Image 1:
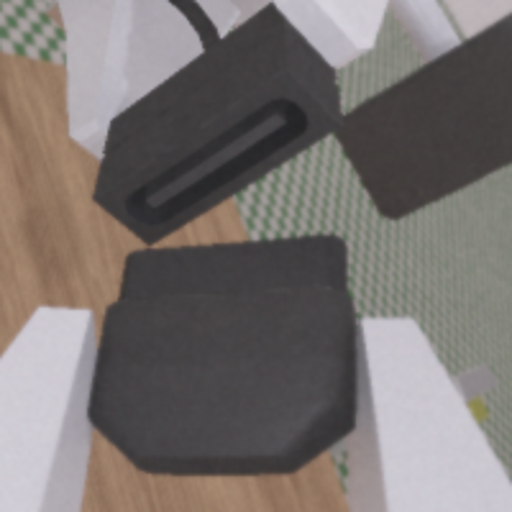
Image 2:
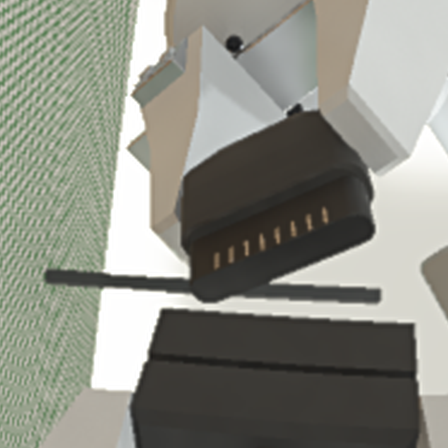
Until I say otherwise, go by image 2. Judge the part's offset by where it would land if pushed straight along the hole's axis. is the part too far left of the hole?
yes

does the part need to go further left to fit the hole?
no

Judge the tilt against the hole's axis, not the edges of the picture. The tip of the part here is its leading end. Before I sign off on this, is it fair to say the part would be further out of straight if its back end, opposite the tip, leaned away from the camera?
No

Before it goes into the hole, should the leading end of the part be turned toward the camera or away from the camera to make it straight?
toward

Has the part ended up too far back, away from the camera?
No

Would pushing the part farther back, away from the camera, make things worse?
No

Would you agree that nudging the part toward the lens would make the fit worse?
Yes

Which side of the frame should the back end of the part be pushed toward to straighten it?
Right
